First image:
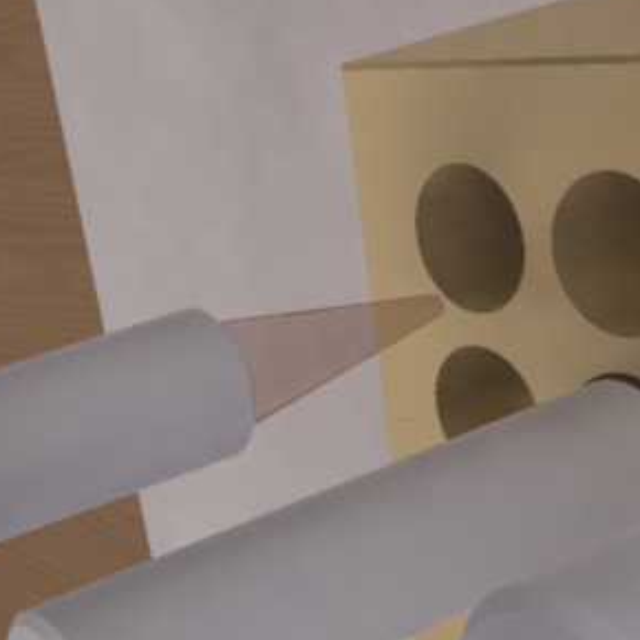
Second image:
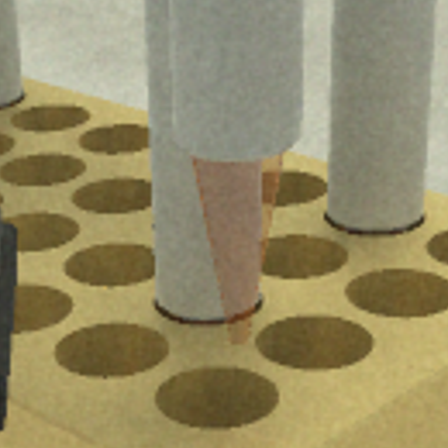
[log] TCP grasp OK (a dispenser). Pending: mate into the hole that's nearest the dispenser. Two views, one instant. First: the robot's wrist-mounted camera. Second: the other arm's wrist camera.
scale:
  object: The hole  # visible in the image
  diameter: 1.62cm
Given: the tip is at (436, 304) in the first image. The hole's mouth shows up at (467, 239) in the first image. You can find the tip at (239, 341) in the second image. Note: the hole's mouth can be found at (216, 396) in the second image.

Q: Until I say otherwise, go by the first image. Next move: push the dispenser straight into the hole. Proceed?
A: Not yet. Move the dispenser 5.4 mm toward the top of the picture. Then slide it straight in.
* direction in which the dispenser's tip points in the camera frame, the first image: [0.89, -0.31, 0.33]
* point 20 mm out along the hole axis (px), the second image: (214, 256)
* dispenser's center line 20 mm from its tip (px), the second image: (237, 199)
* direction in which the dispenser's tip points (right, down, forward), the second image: [0.07, 0.85, 0.52]
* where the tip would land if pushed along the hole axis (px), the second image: (239, 378)
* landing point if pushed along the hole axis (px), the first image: (479, 289)
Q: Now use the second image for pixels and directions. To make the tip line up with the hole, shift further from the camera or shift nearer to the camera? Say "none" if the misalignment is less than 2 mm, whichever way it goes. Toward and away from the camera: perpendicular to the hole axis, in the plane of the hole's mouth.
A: nearer
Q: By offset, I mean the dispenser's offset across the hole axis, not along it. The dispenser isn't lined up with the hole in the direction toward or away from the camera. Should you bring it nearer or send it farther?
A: Nearer
